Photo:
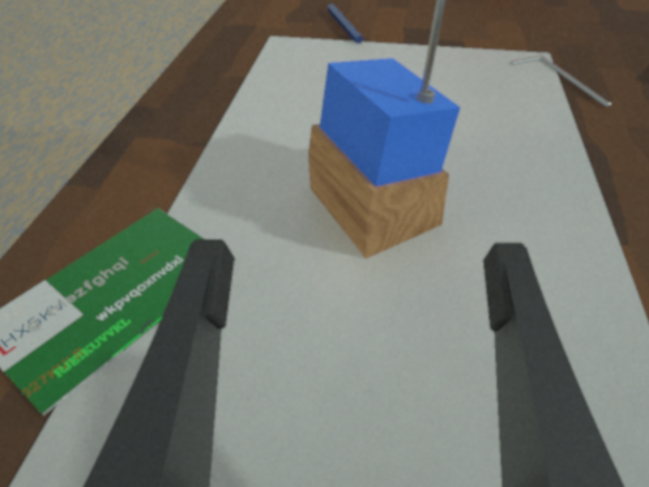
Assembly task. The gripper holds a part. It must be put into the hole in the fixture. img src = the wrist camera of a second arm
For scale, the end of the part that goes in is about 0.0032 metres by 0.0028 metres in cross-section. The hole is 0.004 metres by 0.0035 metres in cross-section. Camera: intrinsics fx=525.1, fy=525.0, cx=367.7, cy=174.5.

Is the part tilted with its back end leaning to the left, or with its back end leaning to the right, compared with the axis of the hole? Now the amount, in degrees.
3° left

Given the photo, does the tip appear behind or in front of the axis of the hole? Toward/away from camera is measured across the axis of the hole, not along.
In front

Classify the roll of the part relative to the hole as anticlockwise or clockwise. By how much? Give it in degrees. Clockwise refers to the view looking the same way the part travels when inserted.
Hard to tell from this view: somewhere between 12° clockwise and 61° anticlockwise. I'd look again from closer, or from another side.

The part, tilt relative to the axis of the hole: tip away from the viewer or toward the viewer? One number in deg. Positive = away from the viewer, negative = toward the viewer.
1
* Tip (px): [423, 92]
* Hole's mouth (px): [427, 91]
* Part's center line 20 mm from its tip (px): [433, 42]
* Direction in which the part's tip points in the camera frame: [-0.11, 0.82, 0.56]
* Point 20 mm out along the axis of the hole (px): [439, 43]
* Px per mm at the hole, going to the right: 2.5
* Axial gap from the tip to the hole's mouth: 1.8 mm
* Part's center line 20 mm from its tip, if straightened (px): [436, 43]
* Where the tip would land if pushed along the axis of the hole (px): [422, 96]
